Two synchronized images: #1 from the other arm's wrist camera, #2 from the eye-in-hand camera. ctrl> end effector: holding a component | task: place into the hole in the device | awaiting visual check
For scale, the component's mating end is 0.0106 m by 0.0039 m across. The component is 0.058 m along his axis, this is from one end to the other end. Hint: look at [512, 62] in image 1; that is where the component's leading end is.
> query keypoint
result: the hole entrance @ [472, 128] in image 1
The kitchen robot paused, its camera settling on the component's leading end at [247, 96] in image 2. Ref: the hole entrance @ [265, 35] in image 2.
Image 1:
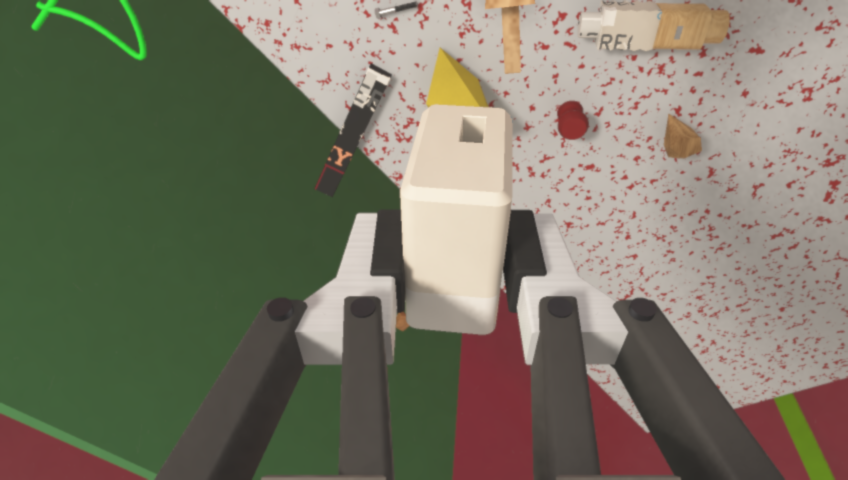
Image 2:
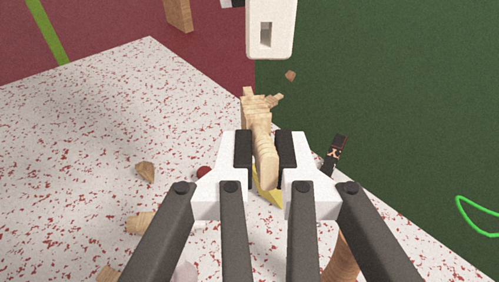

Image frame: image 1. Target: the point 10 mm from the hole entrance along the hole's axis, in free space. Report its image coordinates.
[475, 83]

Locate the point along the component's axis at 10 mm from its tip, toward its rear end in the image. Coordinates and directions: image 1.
[511, 23]

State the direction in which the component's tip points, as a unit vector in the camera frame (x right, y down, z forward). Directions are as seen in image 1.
[0.15, 0.64, 0.75]

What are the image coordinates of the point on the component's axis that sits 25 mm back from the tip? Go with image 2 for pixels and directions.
[254, 123]

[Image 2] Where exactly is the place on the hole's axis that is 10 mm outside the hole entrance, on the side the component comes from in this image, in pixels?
[266, 47]

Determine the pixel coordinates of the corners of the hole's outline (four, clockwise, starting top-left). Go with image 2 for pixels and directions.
[260, 22], [271, 22], [270, 48], [259, 48]

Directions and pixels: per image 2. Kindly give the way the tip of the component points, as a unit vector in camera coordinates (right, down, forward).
[-0.15, -0.60, 0.79]

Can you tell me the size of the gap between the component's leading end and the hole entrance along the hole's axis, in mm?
3.5

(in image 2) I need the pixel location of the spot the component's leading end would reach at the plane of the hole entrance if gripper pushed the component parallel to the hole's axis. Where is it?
[247, 91]

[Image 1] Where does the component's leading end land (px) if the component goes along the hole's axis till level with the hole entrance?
[511, 75]

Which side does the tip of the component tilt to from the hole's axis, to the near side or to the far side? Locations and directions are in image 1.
Far side

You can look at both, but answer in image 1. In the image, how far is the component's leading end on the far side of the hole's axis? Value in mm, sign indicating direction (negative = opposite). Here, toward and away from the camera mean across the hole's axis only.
29.6

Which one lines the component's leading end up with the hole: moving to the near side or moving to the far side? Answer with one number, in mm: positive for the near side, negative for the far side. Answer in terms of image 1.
29.6

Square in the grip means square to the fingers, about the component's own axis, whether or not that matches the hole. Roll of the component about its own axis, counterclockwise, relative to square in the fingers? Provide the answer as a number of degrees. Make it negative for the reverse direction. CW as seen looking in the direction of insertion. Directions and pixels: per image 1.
1

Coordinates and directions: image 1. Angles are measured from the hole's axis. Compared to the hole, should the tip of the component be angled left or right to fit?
Left.

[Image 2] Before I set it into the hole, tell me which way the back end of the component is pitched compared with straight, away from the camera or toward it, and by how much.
Toward the camera by 9°

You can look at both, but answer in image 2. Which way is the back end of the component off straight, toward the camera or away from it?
Toward the camera, by 9°.
